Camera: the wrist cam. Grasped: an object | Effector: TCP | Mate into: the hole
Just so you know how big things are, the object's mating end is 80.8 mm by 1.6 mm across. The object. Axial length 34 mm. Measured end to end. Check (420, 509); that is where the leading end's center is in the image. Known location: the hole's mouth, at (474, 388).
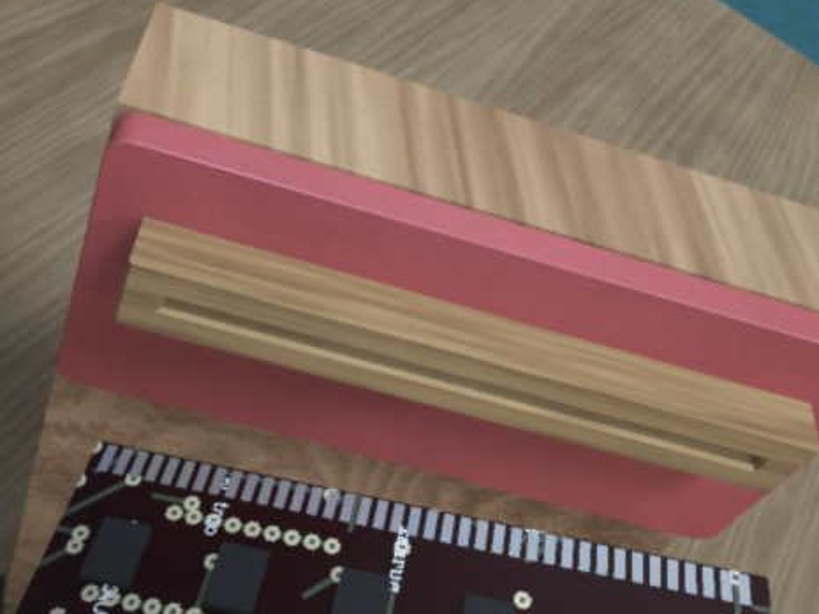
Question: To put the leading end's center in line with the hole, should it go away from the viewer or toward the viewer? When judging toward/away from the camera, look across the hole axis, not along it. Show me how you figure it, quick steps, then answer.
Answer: Leading end at (420, 509), hole at (474, 388)
Gap along the axis ≈ 15.1 mm
Pushed straight in, it lands at (427, 398)
Its miss has a component of 13.0 px away from the viewer
Scale that way ≈ 4.34 px/mm
Offset = 13.0 / 4.34 = 3.0 mm
Answer: toward
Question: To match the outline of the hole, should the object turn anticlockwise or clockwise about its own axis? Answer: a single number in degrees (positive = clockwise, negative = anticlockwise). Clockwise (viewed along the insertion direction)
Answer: 17
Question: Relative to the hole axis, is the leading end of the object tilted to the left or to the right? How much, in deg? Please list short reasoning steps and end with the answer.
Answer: Leading end at (420, 509)
10 mm back along its center line: (404, 588)
If it were straight, that would be at (414, 594)
The difference has a component of 9.7 px to the left
At about 8.92 px/mm, that's 9.7 / 8.92 = 1.1 mm
Its back end leans asin(1.1 / 10) = 6° that way, so its leading end points to the right
Answer: right, 6 degrees
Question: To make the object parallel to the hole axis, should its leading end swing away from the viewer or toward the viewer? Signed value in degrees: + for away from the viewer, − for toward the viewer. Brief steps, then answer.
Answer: If it were straight, the object would be seen about 63° from end-on
It's seen about 58° from end-on
Its back end leans 63 - 58 = 5° toward the viewer, so its leading end points away from the viewer
Answer: -5
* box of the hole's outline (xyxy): [168, 301, 756, 467]
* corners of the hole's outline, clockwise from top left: (172, 301), (756, 458), (746, 467), (168, 312)
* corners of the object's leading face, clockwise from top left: (113, 442), (751, 572), (748, 580), (114, 450)
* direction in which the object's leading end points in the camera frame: [0.19, -0.58, 0.79]
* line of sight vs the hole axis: 57 degrees
